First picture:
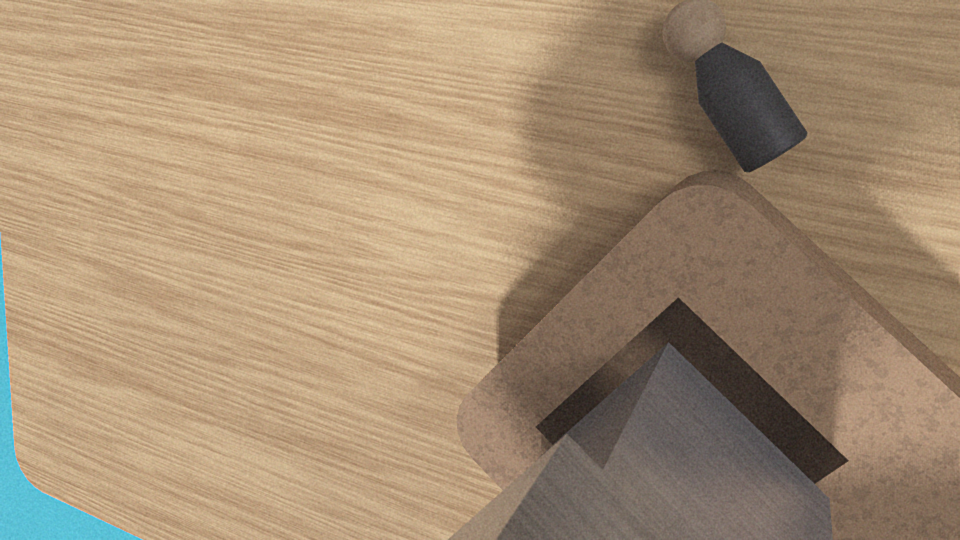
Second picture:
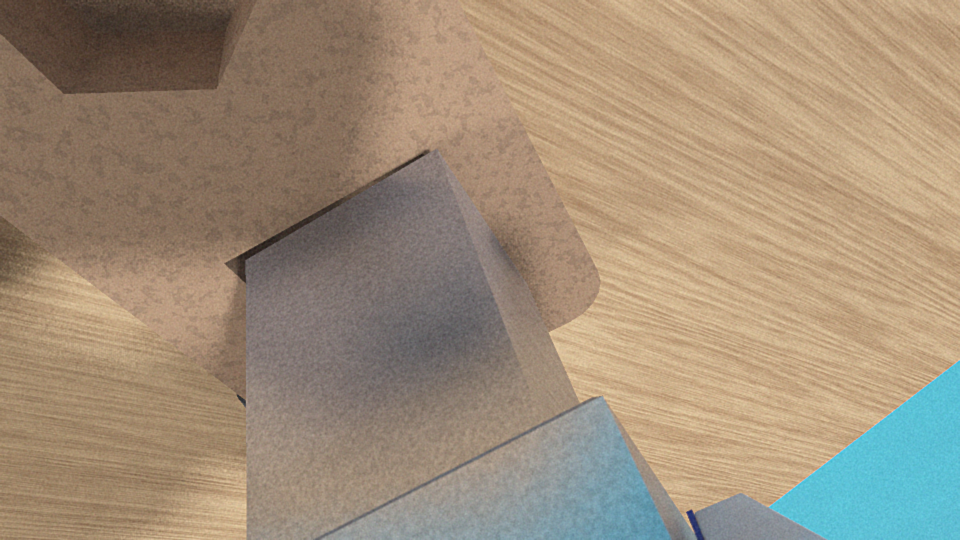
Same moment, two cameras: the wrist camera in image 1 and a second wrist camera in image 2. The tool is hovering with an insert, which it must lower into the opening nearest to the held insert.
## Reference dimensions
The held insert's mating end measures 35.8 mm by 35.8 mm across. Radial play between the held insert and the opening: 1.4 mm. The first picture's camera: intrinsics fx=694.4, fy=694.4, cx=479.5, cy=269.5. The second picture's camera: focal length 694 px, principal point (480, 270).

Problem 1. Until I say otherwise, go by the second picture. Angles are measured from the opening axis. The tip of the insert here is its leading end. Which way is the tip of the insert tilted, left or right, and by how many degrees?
Left, 2 degrees

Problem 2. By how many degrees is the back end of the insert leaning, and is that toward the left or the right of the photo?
2°, toward the right.

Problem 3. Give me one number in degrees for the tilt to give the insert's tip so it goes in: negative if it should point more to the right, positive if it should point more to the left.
-2°

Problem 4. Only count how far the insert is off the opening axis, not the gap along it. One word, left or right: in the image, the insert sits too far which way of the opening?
right

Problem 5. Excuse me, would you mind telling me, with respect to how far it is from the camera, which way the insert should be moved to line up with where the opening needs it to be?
Farther from the camera

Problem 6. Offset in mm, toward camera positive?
4.4 mm
